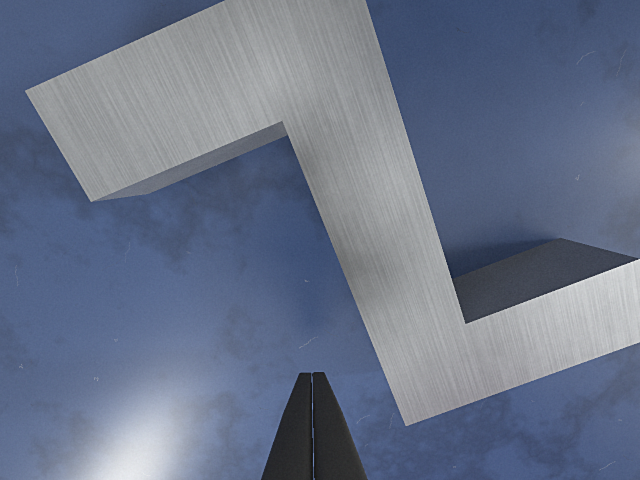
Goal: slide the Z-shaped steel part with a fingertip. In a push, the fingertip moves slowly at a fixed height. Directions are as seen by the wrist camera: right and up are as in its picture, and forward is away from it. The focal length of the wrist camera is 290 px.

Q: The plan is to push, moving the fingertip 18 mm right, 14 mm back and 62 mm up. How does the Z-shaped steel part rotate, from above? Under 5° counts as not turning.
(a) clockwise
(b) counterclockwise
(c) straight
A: c

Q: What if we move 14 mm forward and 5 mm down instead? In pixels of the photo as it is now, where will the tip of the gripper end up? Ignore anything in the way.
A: (313, 381)

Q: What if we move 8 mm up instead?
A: (312, 360)

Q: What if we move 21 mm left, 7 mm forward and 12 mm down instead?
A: (254, 410)
